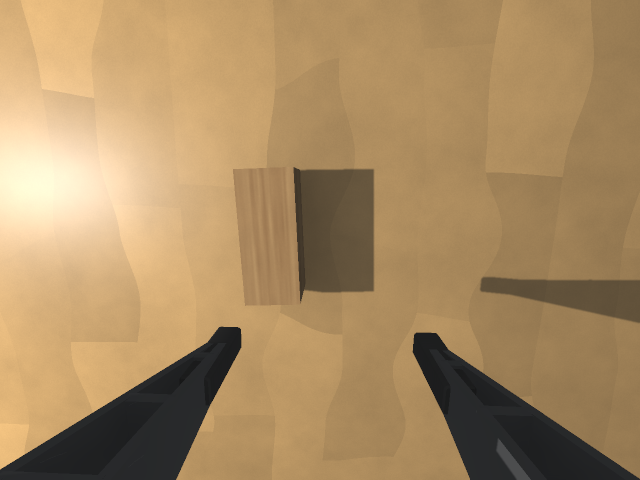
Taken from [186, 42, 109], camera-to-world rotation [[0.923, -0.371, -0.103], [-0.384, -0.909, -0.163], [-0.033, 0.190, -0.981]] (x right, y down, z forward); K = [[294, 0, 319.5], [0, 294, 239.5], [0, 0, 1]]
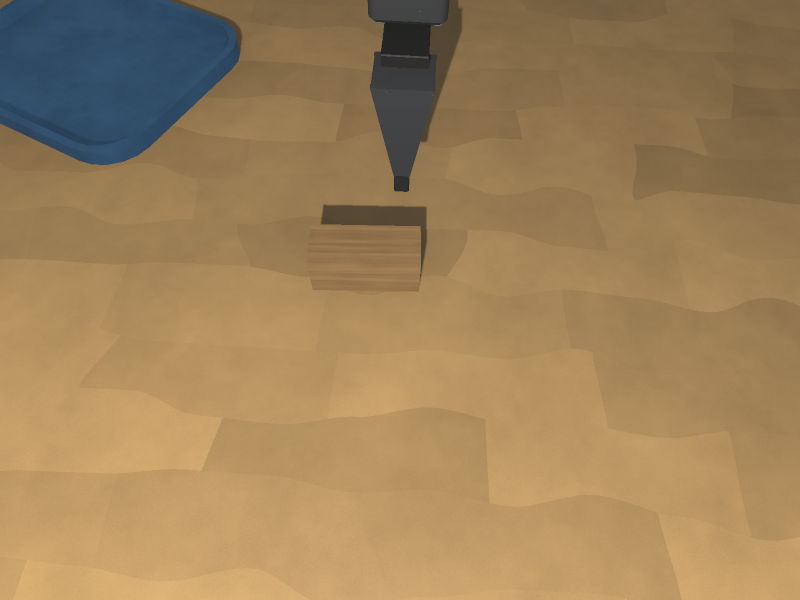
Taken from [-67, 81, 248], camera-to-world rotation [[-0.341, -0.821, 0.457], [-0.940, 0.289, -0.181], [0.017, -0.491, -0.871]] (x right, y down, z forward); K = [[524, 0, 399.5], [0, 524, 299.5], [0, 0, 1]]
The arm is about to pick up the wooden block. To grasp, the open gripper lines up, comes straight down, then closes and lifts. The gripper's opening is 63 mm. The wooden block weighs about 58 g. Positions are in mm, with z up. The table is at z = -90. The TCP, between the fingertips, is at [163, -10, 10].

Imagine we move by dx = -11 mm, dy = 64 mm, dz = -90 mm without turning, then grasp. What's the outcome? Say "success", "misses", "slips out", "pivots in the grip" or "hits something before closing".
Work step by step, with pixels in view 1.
Open fingertips: [225, 185] and [323, 187]
Their height above the table: 10 mm
Way in: clear.
The fingers overlap it by 27 mm from their tips.
Width at the pads: 32 mm
Once gripped, the pads press on it head-on.
Weight: about 58 g
Center of mass: [274, 234], 29 mm horizontally from the middle of where it's gripped
The pads can hold that.
Answer: success

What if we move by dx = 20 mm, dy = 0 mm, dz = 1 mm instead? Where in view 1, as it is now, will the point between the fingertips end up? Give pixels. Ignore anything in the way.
[379, 322]

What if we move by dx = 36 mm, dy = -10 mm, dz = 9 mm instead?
[438, 342]

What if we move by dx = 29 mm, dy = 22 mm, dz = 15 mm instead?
[386, 269]

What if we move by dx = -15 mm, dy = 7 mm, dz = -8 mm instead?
[284, 326]

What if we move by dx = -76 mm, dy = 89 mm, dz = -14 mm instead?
[59, 193]

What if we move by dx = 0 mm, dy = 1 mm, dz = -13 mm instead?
[326, 321]

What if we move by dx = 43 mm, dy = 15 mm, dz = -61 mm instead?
[389, 231]

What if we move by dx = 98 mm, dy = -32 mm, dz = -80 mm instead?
[494, 263]
